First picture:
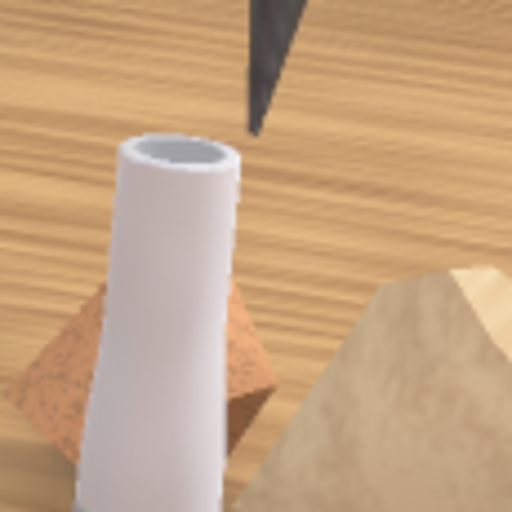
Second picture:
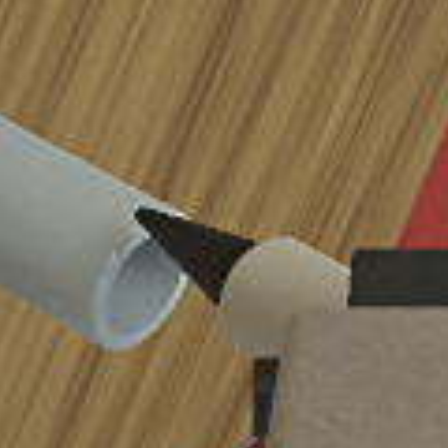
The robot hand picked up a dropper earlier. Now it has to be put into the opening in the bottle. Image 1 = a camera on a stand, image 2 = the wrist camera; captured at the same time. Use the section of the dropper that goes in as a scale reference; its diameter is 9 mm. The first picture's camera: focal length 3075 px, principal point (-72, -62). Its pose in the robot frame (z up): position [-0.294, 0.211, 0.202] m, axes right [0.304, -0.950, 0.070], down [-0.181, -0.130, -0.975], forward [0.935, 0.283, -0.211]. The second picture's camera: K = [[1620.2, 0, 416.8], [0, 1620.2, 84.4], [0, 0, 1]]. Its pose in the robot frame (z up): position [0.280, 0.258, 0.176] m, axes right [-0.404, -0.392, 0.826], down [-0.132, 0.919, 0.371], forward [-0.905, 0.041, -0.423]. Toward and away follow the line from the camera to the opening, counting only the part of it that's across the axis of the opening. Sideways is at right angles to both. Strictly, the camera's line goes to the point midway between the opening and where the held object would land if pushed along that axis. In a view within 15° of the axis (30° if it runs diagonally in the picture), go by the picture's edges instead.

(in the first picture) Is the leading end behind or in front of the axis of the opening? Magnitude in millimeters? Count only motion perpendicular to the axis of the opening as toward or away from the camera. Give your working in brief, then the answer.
The first picture: leading end at (252, 135), opening at (180, 150)
The second picture: leading end at (141, 214), opening at (146, 282)
Let g be the gap along the axis, d the offset away from the first picture's camera, and s the offset to the right in the first picture
s ≈ 10.1 mm
In the first picture it looks 3.3 mm out along the axis: 0.96 g + 0.27 d = 3.3
In the second picture it looks -4.2 mm out along the axis: 0.86 g - 0.46 d - 0.22 s = -4.2
Solving: g = 1.5 mm, d = 7.0 mm
Answer: behind, 7.0 mm
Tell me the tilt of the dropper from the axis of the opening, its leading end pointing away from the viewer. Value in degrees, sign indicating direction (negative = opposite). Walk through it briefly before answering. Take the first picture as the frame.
If it were straight, the dropper would be seen about 75° from end-on
It's seen about 94° from end-on
Its rear end leans 94 - 75 = 19° away from the viewer, so its leading end points toward the viewer
Answer: -19
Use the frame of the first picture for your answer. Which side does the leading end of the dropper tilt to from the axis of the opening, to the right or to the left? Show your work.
Leading end at (252, 135)
10 mm back along its center line: (265, 68)
If it were straight, that would be at (258, 69)
The difference has a component of 6.5 px to the right
At about 6.95 px/mm, that's 6.5 / 6.95 = 0.9 mm
Its rear end leans asin(0.9 / 10) = 5° that way, so its leading end points to the left
Answer: left
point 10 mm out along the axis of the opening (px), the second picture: (215, 320)
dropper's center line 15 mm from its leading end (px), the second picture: (220, 263)
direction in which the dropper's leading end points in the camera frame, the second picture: [-0.65, -0.28, 0.71]
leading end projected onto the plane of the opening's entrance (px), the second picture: (131, 208)
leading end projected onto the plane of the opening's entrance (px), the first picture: (251, 144)
